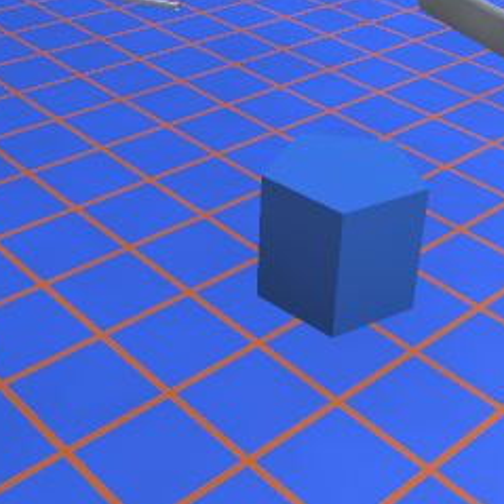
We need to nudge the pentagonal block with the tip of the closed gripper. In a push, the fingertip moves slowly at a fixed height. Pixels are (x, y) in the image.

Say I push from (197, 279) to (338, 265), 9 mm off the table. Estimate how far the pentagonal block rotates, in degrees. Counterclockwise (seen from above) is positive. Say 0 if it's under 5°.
0
